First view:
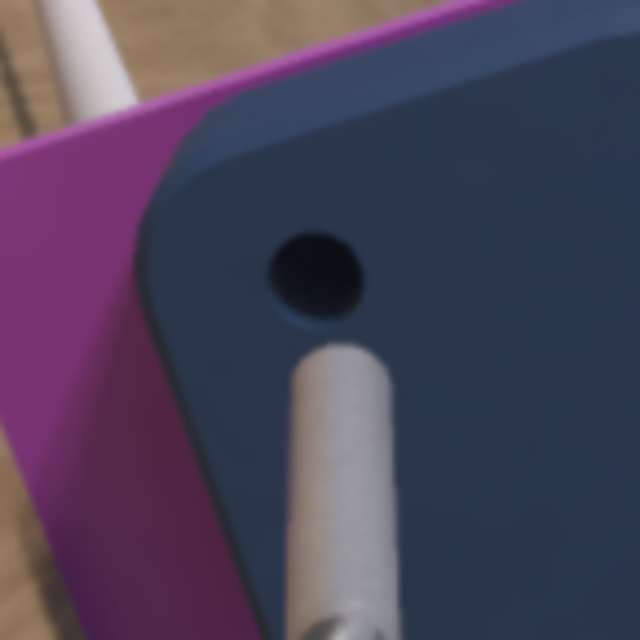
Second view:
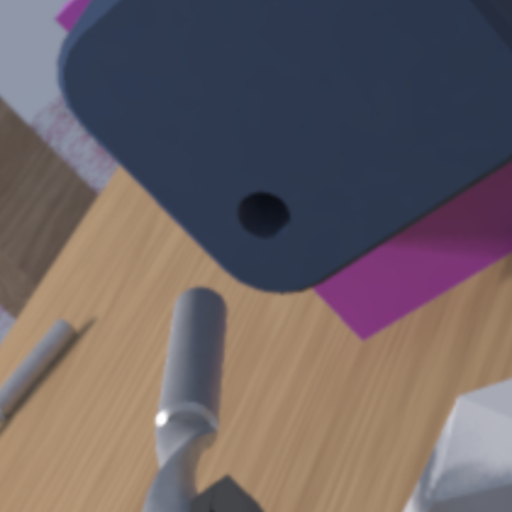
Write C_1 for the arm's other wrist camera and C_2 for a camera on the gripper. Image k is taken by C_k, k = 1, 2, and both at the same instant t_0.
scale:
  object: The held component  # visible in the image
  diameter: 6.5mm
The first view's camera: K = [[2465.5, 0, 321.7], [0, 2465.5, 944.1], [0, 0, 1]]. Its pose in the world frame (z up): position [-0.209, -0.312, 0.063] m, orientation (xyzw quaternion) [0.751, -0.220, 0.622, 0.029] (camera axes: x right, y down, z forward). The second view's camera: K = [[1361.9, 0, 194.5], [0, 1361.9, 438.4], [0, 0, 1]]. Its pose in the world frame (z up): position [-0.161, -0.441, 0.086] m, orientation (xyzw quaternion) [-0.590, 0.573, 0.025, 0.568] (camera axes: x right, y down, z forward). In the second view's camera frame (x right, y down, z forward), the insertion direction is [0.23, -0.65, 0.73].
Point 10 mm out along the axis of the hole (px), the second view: (249, 255)

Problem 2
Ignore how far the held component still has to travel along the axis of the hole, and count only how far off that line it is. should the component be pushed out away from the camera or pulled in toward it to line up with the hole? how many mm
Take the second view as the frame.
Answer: pushed out away from the camera, 2.2 mm

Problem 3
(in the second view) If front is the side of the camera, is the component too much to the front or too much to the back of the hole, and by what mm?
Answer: Too much to the front, 2.2 mm.
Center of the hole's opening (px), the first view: (315, 280)
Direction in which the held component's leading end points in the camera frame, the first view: [0.00, -0.70, 0.72]
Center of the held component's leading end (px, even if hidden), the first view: (340, 384)
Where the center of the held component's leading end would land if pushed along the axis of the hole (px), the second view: (246, 193)

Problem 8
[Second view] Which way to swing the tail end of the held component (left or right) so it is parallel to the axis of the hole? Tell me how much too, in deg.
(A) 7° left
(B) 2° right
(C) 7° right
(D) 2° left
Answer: A

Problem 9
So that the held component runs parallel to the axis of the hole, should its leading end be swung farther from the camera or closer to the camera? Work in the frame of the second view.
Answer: Closer
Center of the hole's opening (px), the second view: (263, 215)
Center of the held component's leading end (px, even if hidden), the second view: (201, 308)
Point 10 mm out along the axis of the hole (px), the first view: (304, 319)
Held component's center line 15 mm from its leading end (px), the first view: (341, 515)
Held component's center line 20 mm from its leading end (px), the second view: (191, 390)
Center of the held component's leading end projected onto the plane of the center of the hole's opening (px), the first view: (367, 269)

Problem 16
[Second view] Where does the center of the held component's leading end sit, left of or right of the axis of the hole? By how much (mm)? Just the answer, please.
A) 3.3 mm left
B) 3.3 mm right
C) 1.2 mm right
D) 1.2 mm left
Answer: A

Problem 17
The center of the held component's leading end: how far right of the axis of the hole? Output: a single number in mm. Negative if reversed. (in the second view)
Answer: -3.3

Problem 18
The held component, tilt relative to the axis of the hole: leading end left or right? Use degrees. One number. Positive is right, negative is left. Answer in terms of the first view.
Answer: -8

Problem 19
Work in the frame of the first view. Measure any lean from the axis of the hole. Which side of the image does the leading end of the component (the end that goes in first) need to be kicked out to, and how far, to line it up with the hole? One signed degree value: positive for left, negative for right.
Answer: -8°
